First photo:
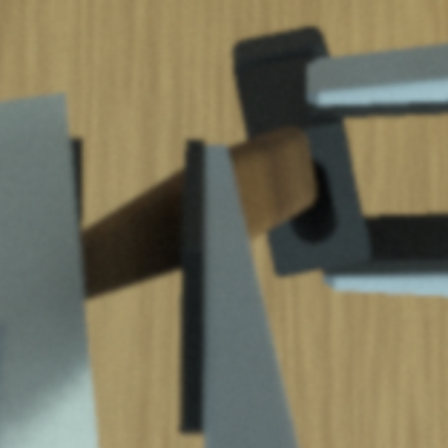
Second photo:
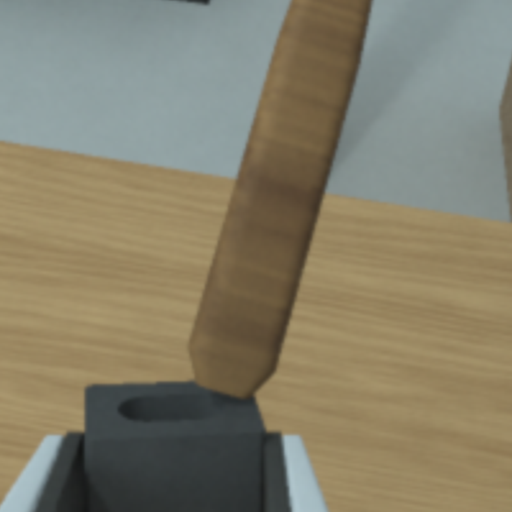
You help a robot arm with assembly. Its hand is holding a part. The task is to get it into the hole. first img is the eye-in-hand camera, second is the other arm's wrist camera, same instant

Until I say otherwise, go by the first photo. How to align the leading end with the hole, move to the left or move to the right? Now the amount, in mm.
0 mm
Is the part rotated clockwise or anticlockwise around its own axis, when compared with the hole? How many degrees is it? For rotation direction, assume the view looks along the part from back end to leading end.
Clockwise, 1°
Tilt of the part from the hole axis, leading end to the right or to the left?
Right
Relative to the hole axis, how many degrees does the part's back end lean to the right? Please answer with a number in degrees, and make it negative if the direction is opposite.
-14
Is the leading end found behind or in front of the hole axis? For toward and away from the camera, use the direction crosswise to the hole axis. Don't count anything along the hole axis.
In front
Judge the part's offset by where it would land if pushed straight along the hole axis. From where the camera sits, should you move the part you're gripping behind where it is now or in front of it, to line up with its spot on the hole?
Behind
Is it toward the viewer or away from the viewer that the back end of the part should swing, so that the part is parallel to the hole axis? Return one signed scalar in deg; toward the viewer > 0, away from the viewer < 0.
-18
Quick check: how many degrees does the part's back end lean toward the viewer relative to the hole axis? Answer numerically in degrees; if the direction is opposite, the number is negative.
18
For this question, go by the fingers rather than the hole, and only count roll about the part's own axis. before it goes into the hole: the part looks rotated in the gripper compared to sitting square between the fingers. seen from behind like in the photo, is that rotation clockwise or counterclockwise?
counterclockwise
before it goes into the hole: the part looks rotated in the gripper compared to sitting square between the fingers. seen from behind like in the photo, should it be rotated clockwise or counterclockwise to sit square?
clockwise
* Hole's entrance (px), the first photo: (309, 200)
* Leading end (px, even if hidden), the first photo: (299, 164)
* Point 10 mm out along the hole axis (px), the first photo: (315, 228)
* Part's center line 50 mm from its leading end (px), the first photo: (203, 209)
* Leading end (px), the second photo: (222, 390)
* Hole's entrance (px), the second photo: (171, 407)
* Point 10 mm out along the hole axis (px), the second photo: (172, 329)
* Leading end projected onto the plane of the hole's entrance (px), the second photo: (222, 403)
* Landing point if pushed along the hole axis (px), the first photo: (298, 160)
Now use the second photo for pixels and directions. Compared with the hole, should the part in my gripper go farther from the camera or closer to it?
It should go closer to the camera.
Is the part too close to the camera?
No.
